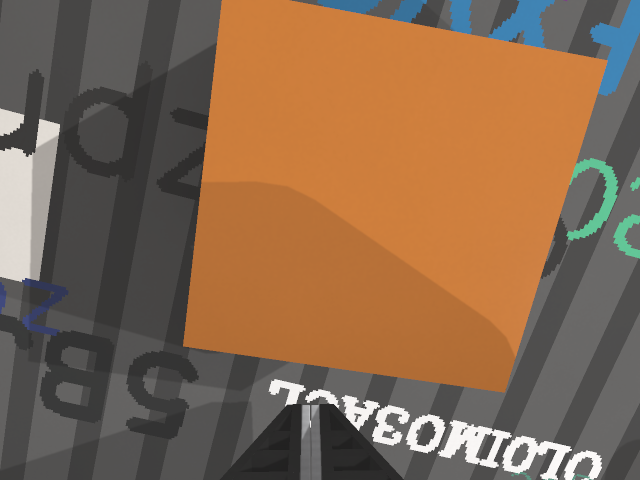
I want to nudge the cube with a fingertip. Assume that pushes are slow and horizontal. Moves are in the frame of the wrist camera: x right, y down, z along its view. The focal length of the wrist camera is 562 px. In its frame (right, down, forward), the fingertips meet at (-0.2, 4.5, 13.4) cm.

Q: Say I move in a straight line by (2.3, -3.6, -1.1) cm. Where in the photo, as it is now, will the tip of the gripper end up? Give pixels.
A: (415, 280)

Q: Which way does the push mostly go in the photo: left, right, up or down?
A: up

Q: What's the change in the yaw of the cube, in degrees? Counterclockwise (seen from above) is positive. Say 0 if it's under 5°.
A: 14
